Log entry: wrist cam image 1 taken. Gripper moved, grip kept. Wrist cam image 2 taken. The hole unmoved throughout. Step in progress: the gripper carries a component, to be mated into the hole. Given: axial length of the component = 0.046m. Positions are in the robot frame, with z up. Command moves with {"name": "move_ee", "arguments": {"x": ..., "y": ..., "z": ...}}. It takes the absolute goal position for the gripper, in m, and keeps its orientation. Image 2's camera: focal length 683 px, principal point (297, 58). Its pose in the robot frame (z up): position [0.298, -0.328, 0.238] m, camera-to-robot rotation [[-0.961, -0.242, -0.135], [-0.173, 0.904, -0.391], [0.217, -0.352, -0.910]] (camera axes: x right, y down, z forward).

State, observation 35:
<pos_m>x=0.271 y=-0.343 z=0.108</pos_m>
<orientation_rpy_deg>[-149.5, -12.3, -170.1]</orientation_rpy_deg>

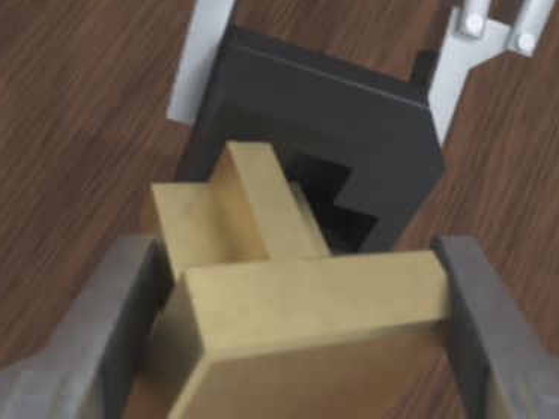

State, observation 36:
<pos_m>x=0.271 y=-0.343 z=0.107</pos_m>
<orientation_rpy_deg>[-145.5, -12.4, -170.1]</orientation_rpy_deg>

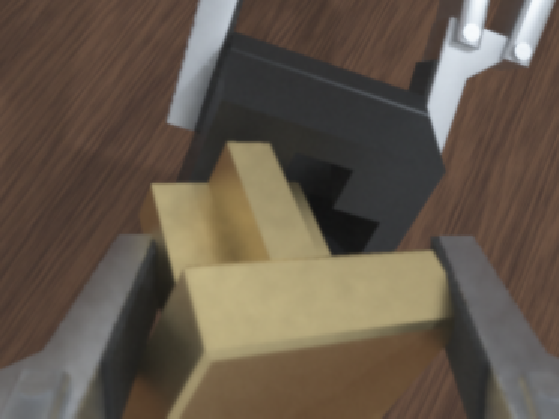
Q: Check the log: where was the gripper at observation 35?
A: x=0.271 y=-0.343 z=0.108
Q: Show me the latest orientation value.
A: [-145.5, -12.4, -170.1]
